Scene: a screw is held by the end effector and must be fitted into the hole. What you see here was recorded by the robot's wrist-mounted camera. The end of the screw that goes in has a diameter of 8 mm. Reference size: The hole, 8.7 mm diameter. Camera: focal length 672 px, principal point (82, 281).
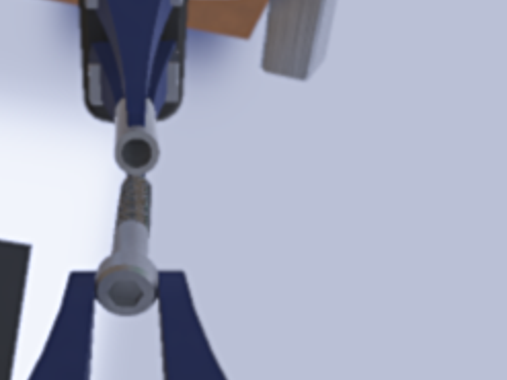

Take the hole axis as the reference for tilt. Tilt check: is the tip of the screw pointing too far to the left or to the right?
right
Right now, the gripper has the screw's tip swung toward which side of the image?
Right
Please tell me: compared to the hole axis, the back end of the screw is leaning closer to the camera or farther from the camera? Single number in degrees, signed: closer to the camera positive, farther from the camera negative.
-5
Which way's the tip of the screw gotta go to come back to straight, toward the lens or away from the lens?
Away
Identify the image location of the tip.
(136, 188)
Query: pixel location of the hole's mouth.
(136, 153)
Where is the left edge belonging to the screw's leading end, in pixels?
(120, 188)
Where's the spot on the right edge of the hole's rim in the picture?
(152, 152)
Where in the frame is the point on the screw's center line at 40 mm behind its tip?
(126, 281)
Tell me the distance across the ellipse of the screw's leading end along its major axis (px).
31 px
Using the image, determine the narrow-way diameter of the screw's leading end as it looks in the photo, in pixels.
28 px
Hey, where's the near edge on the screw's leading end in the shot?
(135, 174)
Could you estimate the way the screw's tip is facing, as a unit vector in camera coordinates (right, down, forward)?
[0.11, -0.57, 0.81]
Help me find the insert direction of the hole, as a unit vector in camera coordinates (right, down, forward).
[0.06, -0.49, 0.87]
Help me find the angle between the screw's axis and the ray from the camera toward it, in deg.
27°
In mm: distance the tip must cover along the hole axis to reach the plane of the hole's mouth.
27 mm
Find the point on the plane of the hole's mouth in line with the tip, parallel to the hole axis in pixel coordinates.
(135, 153)
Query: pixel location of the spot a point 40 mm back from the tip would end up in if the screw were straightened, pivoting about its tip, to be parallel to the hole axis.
(138, 265)
